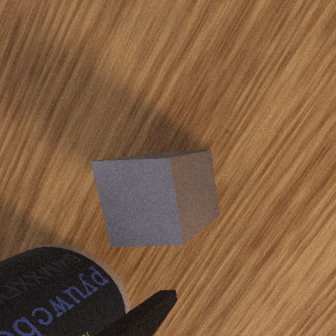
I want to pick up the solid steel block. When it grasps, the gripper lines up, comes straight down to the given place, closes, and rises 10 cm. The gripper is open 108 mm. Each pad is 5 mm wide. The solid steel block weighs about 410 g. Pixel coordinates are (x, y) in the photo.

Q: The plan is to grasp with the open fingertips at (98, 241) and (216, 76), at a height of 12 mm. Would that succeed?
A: No
